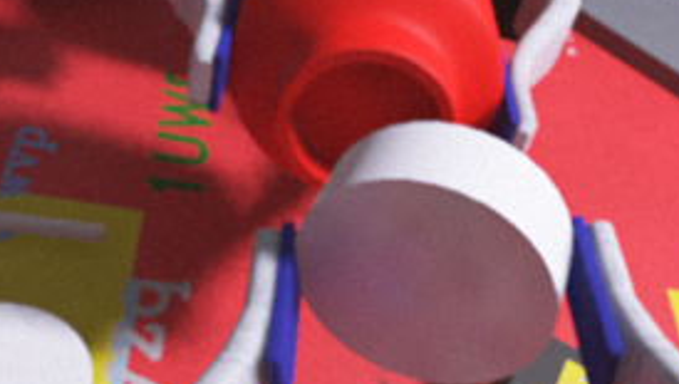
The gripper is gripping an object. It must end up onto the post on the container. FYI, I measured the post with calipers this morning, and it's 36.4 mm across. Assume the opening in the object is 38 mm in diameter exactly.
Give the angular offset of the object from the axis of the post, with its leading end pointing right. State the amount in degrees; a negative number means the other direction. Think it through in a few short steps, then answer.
Leading end at (444, 232)
10 mm back along its center line: (429, 270)
If it were straight, that would be at (448, 273)
The difference has a component of 19.0 px left
At about 6.29 px/mm, that's 19.0 / 6.29 = 3.0 mm
Its tail end leans asin(3.0 / 10) = 17° that way, so its leading end points right
Answer: +17
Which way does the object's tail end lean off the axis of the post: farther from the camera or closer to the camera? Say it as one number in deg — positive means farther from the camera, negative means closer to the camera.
-2
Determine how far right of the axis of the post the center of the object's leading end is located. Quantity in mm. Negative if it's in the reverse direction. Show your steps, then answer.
Leading end at (444, 232), post at (366, 131)
Gap along the axis ≈ 30.0 mm
Pushed straight on, it lands at (434, 131)
Its miss has a component of 68.0 px right
Scale that way ≈ 5.15 px/mm
Offset = 68.0 / 5.15 = 13.2 mm
Answer: +13.2
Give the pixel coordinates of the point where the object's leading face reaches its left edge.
(326, 214)
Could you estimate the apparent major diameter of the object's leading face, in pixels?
254 px
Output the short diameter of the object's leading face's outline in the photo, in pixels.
191 px
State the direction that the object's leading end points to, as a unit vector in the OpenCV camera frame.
[0.27, -0.65, 0.71]
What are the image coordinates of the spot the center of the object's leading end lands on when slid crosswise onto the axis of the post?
(365, 232)
